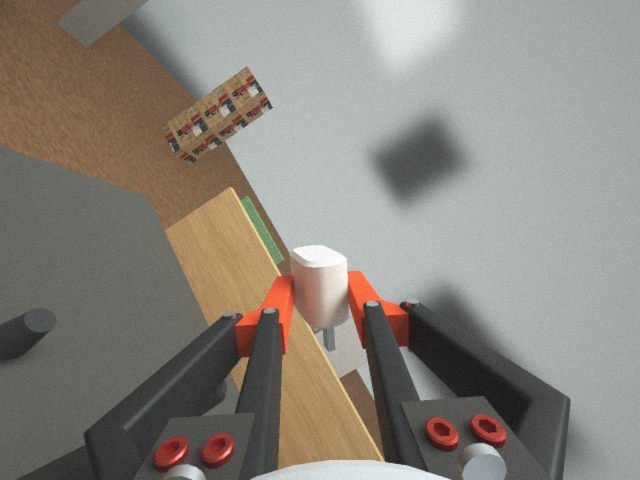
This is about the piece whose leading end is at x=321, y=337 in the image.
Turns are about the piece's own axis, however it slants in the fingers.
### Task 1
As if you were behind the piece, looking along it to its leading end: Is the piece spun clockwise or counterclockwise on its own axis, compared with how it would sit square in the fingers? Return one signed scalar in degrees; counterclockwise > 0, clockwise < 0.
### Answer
20
